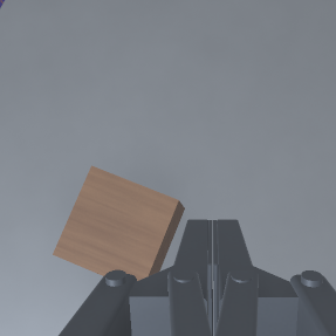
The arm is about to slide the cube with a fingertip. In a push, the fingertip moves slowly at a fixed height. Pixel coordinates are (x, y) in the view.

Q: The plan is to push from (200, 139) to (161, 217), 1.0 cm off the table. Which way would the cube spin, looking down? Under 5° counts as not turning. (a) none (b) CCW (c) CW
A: c
